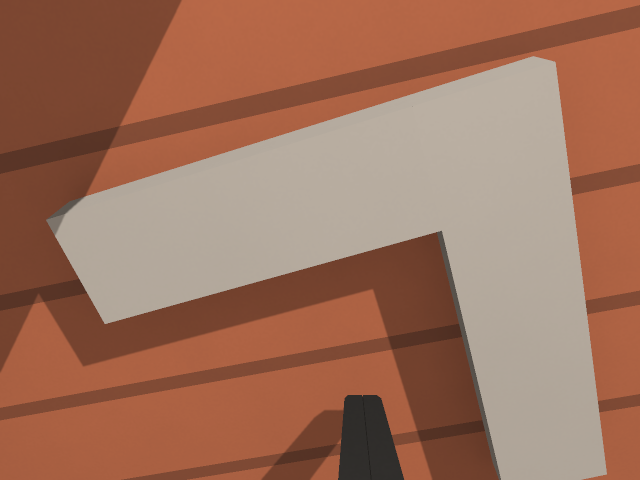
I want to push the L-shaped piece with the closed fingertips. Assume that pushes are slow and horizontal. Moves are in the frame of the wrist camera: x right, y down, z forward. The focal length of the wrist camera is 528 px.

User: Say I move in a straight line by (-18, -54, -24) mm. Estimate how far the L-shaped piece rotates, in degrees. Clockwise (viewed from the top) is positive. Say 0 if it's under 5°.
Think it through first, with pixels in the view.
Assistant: The push goes from (362, 400) to (282, 171).
In the view, it goes mostly up.
The center of mass is at (409, 270).
The push's line passes left of the center of mass.
Pushing up, left of the center of mass, turns it clockwise.
Answer: 17
